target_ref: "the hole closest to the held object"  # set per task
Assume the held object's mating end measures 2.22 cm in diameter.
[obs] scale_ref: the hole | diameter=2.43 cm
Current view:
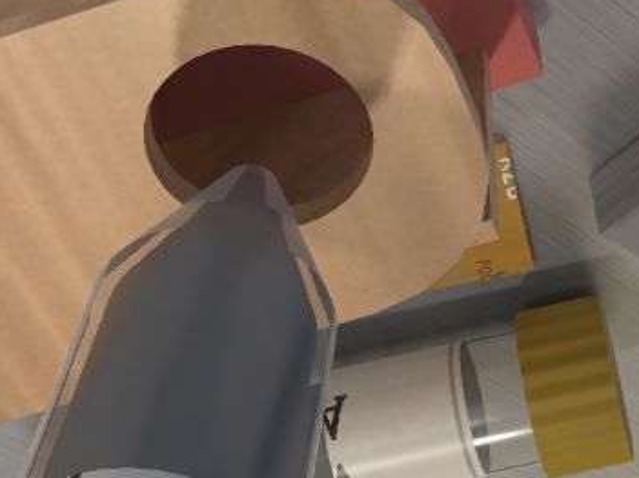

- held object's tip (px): [251, 186]
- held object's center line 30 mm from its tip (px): [191, 405]
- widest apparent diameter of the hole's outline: 230 px
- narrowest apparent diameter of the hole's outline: 184 px
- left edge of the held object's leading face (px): [224, 181]
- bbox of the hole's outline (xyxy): [143, 44, 373, 230]
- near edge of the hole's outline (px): [276, 46]
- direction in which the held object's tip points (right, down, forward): [-0.01, -0.47, 0.88]
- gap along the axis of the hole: 0.0080 m
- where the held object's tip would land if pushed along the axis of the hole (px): [259, 140]
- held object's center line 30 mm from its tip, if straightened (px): [211, 404]

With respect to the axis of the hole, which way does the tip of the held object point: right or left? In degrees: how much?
right, 3.1°

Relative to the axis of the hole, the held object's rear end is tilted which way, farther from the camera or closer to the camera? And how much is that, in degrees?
farther, 0.8°

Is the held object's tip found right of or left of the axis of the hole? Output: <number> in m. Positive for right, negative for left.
0.0000

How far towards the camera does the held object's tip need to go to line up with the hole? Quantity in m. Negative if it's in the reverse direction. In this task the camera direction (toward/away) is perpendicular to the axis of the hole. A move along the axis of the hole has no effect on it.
-0.0001
